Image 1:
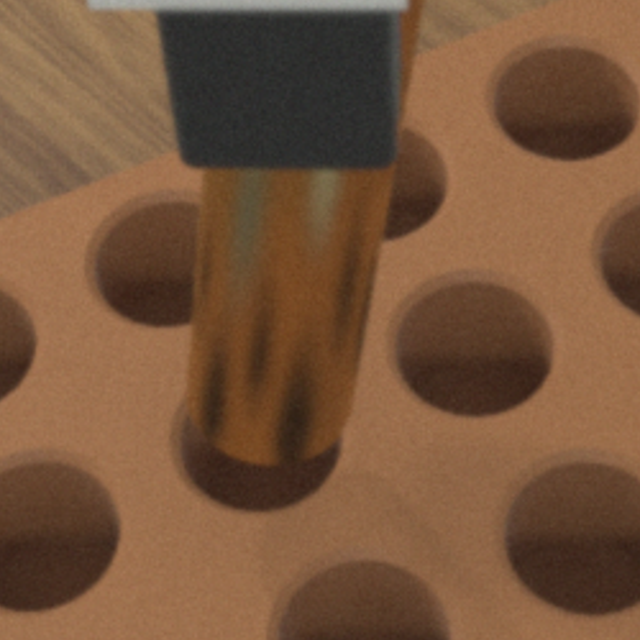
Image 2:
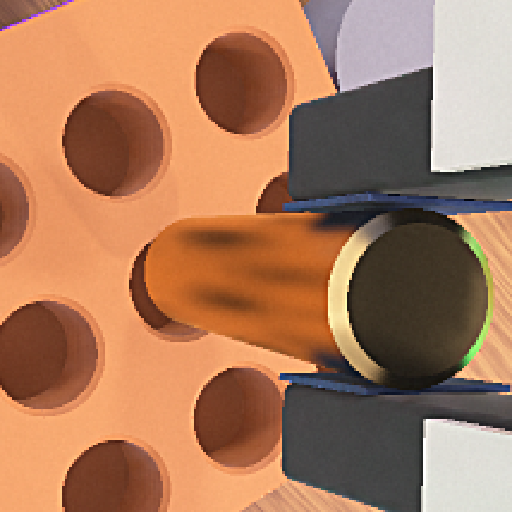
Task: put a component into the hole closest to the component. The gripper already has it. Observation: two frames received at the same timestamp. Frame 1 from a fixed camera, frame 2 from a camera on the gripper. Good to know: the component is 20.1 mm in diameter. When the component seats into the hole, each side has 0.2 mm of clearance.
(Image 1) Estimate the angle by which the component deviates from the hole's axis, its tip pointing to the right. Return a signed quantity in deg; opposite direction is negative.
-8
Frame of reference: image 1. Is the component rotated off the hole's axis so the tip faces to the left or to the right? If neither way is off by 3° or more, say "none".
left
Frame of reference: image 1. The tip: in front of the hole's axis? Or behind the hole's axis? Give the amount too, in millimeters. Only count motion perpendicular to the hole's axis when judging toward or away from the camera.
2.8 mm in front
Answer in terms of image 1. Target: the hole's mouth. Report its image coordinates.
[260, 434]
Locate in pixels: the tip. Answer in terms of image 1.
[268, 400]
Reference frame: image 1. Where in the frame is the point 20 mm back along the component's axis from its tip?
[281, 302]
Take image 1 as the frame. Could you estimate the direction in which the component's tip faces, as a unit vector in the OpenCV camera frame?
[-0.08, 0.67, 0.74]
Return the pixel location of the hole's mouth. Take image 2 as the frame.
[181, 284]
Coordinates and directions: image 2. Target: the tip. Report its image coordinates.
[195, 271]
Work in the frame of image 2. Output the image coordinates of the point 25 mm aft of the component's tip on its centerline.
[233, 276]
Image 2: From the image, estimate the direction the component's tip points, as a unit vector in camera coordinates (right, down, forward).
[-0.28, -0.06, 0.96]
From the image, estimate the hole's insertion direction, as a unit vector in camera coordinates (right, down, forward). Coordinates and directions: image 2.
[-0.42, -0.02, 0.91]
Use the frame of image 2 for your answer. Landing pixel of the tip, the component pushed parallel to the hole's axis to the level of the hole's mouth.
[171, 271]
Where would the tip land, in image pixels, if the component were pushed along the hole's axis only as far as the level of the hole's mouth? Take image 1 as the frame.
[275, 451]
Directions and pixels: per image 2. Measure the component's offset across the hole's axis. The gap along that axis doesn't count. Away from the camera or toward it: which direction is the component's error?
Toward the camera.
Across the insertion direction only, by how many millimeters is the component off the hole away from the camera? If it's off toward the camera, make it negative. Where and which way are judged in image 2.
-2.0 mm
